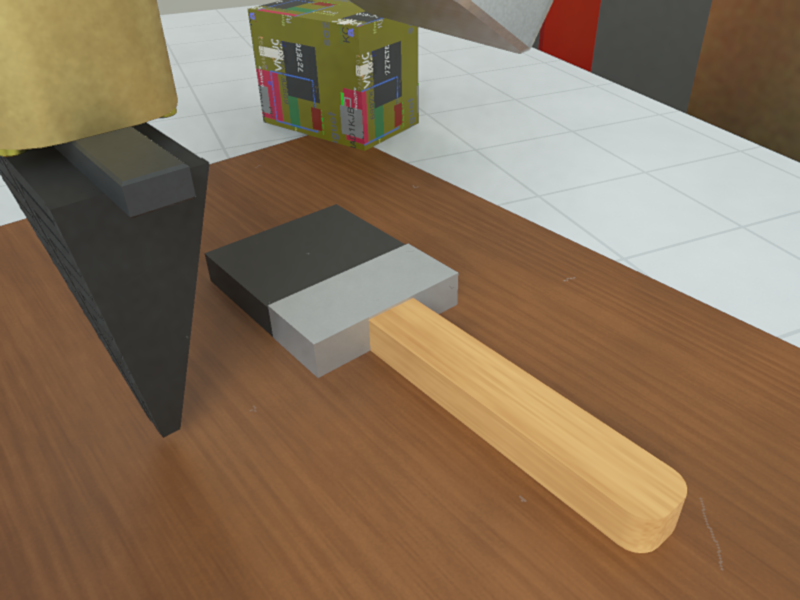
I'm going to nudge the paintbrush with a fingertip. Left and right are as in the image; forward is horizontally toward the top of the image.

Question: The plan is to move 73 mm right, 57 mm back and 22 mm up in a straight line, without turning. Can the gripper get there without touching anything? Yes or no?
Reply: Yes
